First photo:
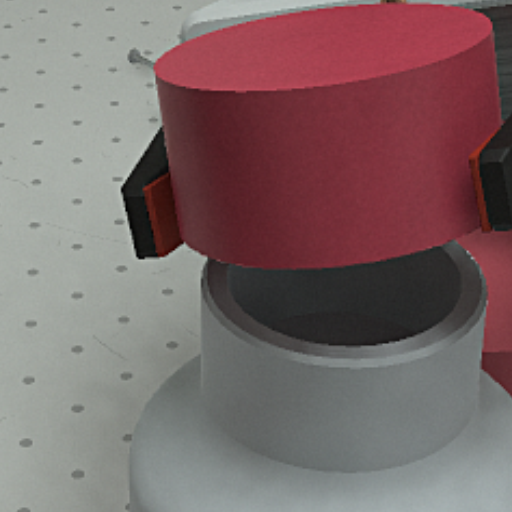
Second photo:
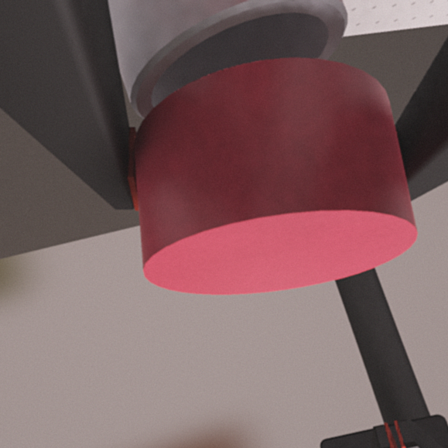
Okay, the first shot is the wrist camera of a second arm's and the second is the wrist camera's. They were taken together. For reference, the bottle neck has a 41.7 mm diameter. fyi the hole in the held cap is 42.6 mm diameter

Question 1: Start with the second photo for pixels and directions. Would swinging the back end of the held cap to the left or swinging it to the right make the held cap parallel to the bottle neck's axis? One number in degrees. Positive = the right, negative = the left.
10
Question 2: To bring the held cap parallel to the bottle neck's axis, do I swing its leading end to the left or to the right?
left
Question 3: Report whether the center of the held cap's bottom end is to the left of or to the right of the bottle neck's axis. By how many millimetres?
left, 0.6 mm
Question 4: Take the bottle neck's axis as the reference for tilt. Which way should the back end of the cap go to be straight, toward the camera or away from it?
Away from the camera, by 12°.
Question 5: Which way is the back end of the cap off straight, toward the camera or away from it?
Toward the camera, by 12°.
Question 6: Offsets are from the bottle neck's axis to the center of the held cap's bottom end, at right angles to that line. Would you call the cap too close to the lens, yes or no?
No
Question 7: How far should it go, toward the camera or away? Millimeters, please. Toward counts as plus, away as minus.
+1.6 mm
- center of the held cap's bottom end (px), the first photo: (342,208)
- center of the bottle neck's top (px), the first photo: (344,276)
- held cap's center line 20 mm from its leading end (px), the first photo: (325,72)
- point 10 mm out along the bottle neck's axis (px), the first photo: (346,218)
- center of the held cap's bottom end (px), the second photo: (258,139)
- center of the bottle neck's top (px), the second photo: (238,74)
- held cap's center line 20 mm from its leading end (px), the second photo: (272,240)
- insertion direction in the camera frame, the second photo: [-0.31, -0.95, 0.09]
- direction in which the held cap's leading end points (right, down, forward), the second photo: [-0.09, -0.96, 0.25]
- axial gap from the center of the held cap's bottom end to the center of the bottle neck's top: 12.5 mm
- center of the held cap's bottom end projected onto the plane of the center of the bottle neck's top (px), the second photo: (237,78)
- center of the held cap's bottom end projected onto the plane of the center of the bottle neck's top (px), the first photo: (339,282)
